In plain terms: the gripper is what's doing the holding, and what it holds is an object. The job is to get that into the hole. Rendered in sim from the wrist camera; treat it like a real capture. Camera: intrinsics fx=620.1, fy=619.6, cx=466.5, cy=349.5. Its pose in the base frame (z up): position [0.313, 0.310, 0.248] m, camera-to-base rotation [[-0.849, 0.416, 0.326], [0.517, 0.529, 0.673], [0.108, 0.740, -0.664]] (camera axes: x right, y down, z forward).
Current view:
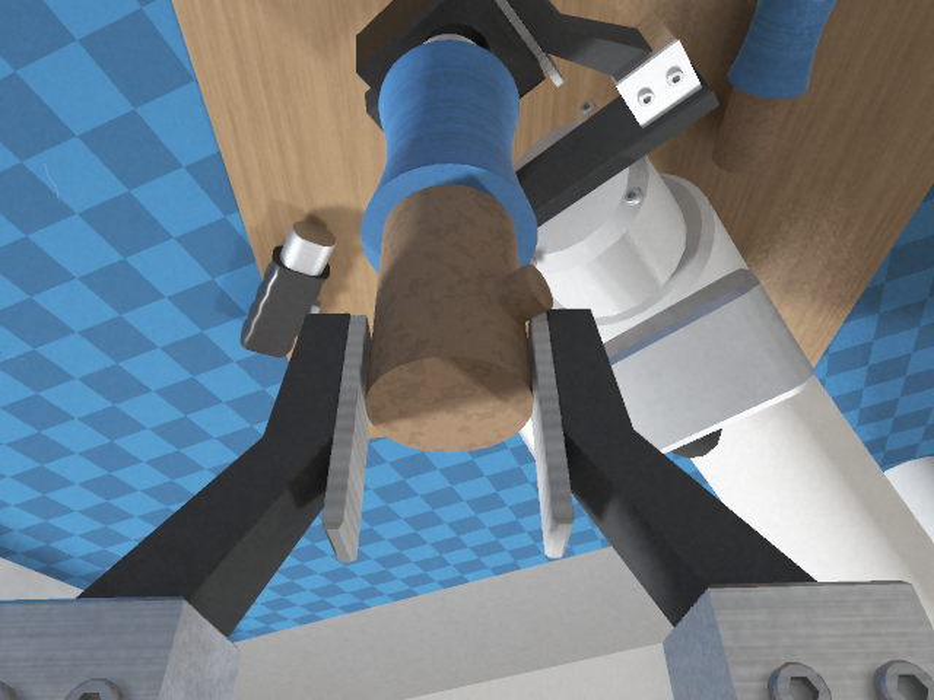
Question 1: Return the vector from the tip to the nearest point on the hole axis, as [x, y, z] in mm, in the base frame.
[-0.3, 4.3, -0.1]
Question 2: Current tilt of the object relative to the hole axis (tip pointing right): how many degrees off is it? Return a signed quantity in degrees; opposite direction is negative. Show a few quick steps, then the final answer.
Tip at x=449, y=72
50 mm back along its center line: x=449, y=228
If it were straight, that would be at x=482, y=220
The difference has a component of 33.3 px left
At about 6.49 px/mm, that's 33.3 / 6.49 = 5.1 mm
Its rear end leans asin(5.1 / 50) = 6° that way, so its tip points right
Answer: +6
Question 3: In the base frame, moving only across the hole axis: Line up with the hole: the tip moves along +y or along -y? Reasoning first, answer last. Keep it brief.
Move right ≈ 1.7 mm, along [-0.94, 0.33, -0.01]
Move farther from the camera ≈ 3.9 mm, along [0.33, 0.94, -0.02]
y: 1.7 × 0.33 + 3.9 × 0.94 = 4.2 mm
Answer: +y
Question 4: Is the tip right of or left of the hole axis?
left
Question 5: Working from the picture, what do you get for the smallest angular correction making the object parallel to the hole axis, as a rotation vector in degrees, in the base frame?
[-2, -6, 0]
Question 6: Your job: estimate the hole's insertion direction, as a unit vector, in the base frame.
[0.00, -0.02, -1.00]
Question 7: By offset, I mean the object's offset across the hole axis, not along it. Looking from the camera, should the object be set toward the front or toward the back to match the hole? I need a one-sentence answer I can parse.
It should be set toward the back.
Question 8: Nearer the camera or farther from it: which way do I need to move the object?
Farther from it.
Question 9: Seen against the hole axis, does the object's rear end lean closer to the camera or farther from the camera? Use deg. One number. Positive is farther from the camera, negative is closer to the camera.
0
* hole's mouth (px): x=455, y=64
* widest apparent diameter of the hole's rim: 76 px
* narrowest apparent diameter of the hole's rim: 72 px
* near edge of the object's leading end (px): x=440, y=35
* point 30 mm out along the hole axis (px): x=472, y=134
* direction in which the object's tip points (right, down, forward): [-0.02, -0.77, 0.64]
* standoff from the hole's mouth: 11.5 mm
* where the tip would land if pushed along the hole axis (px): x=444, y=48
